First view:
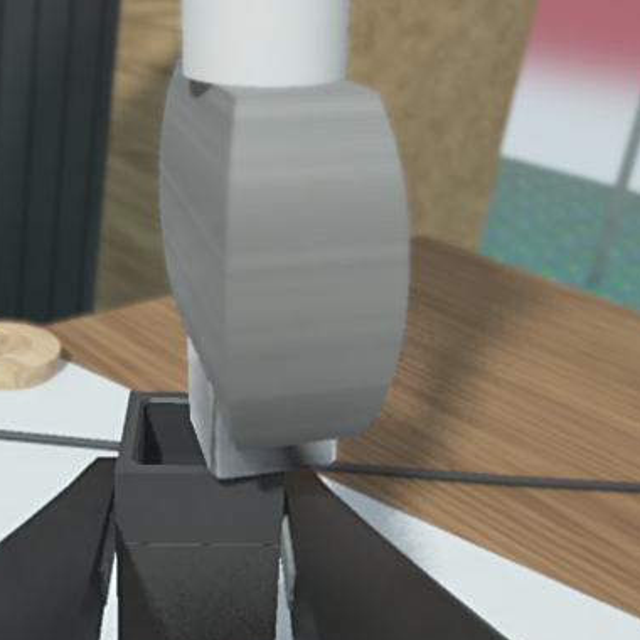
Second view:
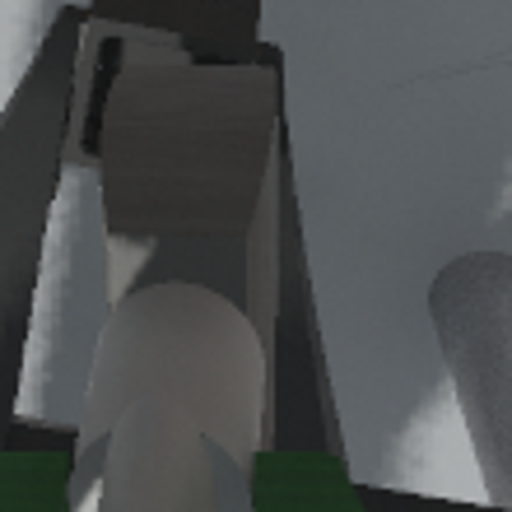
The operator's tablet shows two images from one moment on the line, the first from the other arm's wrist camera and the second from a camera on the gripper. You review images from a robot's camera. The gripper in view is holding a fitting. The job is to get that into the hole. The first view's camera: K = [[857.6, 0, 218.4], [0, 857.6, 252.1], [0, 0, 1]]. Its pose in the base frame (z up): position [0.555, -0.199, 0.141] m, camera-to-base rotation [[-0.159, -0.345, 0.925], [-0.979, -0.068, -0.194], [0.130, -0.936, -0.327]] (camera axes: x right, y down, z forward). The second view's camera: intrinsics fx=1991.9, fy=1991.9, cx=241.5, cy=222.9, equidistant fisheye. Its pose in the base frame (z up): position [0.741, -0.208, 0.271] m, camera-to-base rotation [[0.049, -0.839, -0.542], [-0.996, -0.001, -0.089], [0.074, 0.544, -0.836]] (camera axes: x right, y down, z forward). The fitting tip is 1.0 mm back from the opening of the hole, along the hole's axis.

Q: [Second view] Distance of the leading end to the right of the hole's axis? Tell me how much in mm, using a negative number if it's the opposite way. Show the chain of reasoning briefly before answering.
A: Leading end at [211, 151], hole at [157, 107]
Gap along the axis ≈ 1.0 mm
Pushed straight in, it lands at [211, 147]
Its miss has a component of 58.2 px right
Scale that way ≈ 9.53 px/mm
Offset = 58.2 / 9.53 = 6.1 mm
Answer: 6.1
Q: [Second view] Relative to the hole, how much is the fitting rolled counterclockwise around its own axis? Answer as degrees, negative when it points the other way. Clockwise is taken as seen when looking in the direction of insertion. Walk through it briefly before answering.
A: Across its leading end, its midline runs from [151, 150] to [272, 153]
Matched to the hole, that would run from [151, 139] to [271, 163]
So it's rolled about 12° counterclockwise
Answer: 12
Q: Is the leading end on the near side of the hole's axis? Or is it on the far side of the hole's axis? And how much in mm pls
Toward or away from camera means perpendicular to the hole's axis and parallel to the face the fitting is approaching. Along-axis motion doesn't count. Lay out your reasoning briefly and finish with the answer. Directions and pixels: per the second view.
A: The second view: leading end at [211, 151], hole at [157, 107]
The first view: leading end at [259, 439], hole at [200, 429]
Let g be the gap along the axis, d the offset away from the second view's camera, and s the offset to the right in the second view
s ≈ 6.1 mm
In the second view it looks 3.9 mm out along the axis: 0.47 g + 0.88 d - 0.03 s = 3.9
In the first view it looks -1.0 mm out along the axis: 0.86 g - 0.51 d + 0.05 s = -1.0
Solving: g = 0.9 mm, d = 4.1 mm
Answer: 4.1 mm to the far side
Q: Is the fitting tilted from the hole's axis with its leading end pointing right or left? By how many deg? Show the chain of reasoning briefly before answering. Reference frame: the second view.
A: Leading end at [211, 151]
50 mm back along its center line: [169, 441]
If it were straight, that would be at [186, 443]
The difference has a component of 17.7 px left
At about 11.92 px/mm, that's 17.7 / 11.92 = 1.5 mm
Its rear end leans asin(1.5 / 50) = 2° that way, so its leading end points right
Answer: 2 deg right
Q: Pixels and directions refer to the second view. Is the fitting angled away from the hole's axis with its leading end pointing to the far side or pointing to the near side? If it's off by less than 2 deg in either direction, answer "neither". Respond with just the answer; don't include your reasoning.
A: neither
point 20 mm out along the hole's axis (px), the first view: [204, 263]
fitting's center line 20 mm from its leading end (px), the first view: [261, 267]
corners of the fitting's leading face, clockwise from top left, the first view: [191, 417], [298, 405], [334, 464], [214, 479]
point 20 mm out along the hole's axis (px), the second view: [144, 205]
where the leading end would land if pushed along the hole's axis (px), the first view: [259, 447]
